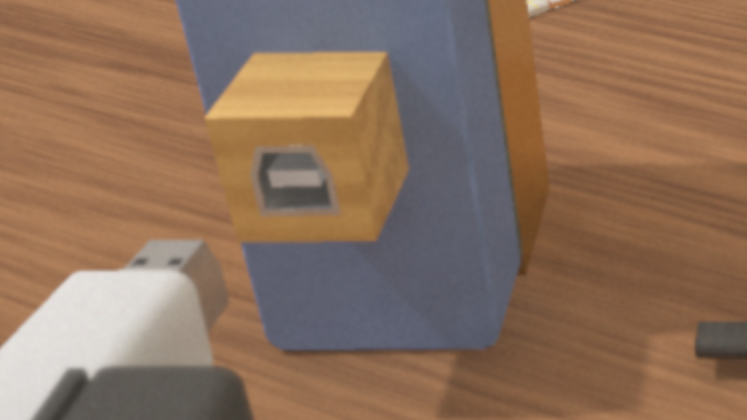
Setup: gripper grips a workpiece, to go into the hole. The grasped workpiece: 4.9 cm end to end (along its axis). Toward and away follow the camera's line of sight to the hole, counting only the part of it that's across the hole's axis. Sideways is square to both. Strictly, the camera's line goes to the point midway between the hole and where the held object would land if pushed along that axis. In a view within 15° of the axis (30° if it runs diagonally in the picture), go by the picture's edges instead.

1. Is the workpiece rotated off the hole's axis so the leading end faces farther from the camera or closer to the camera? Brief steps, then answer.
If it were straight, the workpiece would be seen about 37° from end-on
It's seen about 33° from end-on
Its rear end leans 37 - 33 = 4° closer to the camera, so its leading end points farther from the camera
Answer: farther

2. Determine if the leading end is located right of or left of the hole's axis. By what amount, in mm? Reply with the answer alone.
4.7 mm left

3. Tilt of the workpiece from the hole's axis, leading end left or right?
right

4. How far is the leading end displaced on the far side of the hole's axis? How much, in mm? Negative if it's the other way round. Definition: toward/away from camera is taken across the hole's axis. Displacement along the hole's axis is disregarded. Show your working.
Leading end at [185, 270], hole at [292, 181]
Gap along the axis ≈ 36.7 mm
Pushed straight in, it lands at [281, 124]
Its miss has a component of 42.0 px closer to the camera
Scale that way ≈ 6.7 px/mm
Offset = 42.0 / 6.7 = 6.3 mm
Answer: -6.3
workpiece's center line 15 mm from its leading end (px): [131, 336]
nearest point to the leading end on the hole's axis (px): [202, 333]
